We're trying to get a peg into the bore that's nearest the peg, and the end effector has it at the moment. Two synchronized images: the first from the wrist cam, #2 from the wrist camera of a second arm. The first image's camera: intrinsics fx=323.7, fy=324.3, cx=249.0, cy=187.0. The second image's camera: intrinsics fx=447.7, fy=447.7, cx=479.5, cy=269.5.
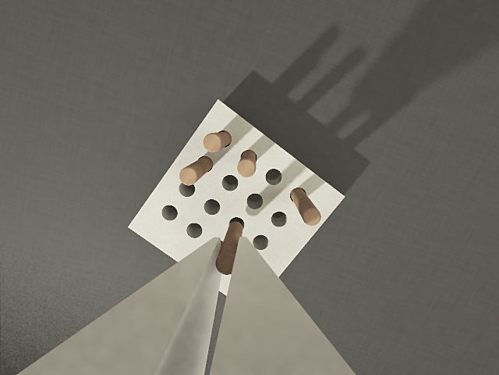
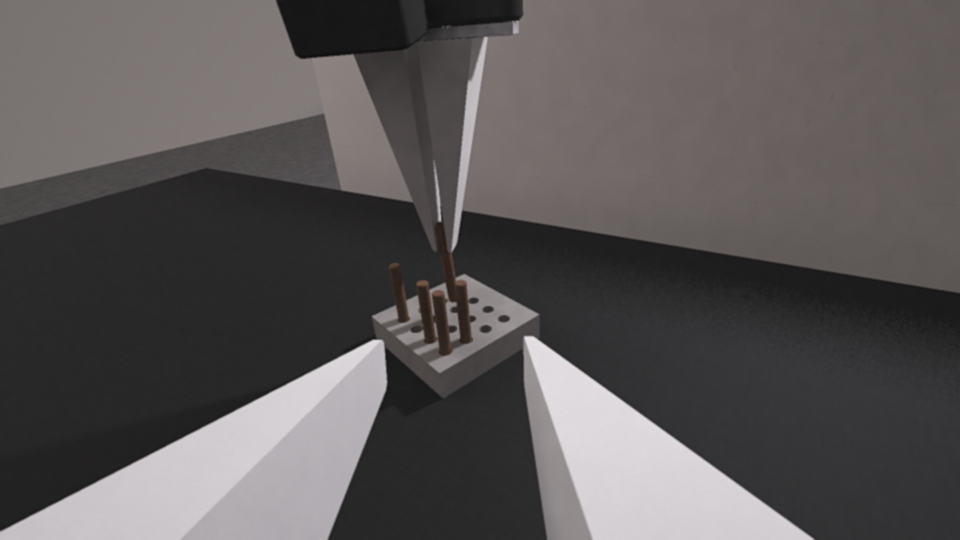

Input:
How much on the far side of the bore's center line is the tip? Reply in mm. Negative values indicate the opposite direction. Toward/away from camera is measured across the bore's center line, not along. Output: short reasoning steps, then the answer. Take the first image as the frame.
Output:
The first image: tip at (235, 228), bore at (236, 224)
The second image: tip at (453, 299), bore at (455, 309)
Let g be the gap along the axis, d the offset away from the first image's camera, and s the offset to the right in the first image
s ≈ -0.1 mm
In the first image it looks 1.9 mm out along the axis: 0.3 g + 0.95 d = 1.9
In the second image it looks 7.0 mm out along the axis: 0.84 g + 0.47 d + 0.28 s = 7.0
Solving: g = 8.8 mm, d = -0.8 mm
Answer: -0.8

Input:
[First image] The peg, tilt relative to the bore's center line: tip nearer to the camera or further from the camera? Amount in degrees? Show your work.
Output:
Tip at (235, 228)
50 mm back along its center line: (228, 255)
If it were straight, that would be at (227, 271)
The difference has a component of 15.3 px nearer to the camera
At about 2.63 px/mm, that's 15.3 / 2.63 = 5.8 mm
Its back end leans asin(5.8 / 50) = 7° that way, so its tip points further from the camera
Answer: further, 7 degrees
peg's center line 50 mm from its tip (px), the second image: (443, 238)
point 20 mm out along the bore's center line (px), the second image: (452, 285)
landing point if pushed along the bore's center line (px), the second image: (455, 310)
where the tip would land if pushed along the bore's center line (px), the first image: (236, 223)

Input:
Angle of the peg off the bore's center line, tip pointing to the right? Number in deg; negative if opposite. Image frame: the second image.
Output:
3

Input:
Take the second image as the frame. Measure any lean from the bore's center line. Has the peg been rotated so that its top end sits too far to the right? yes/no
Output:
no
